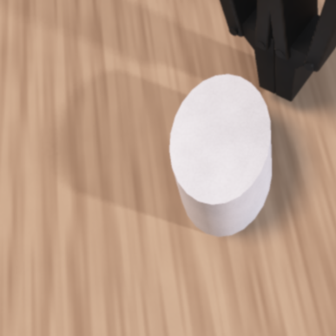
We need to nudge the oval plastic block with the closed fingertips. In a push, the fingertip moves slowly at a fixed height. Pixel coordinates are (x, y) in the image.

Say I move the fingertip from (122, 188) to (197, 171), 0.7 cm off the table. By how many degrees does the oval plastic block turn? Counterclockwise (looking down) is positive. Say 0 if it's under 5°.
0
